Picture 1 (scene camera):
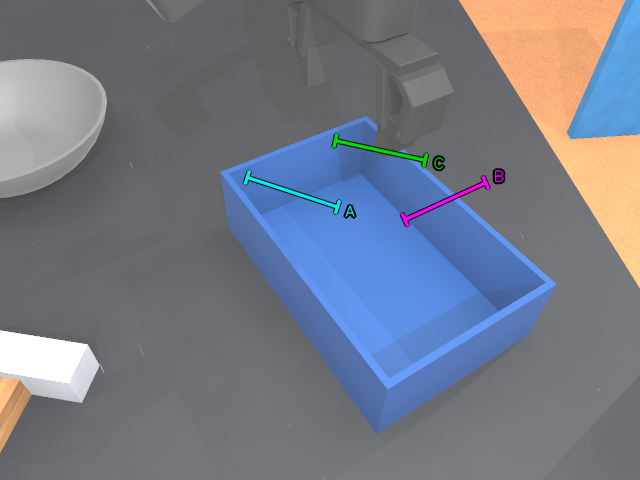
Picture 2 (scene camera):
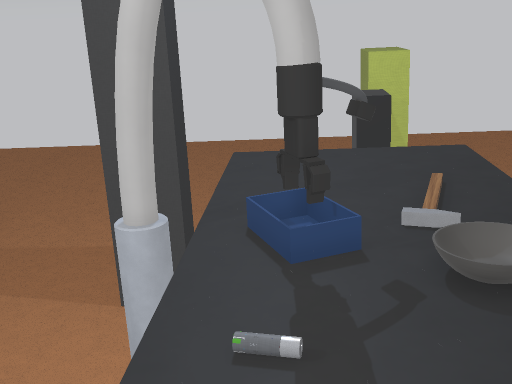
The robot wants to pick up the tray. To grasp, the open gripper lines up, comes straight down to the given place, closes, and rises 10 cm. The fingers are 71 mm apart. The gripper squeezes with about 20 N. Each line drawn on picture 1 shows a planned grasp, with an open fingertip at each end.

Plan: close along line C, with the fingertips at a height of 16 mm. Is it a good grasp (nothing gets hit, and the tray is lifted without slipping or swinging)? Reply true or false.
false
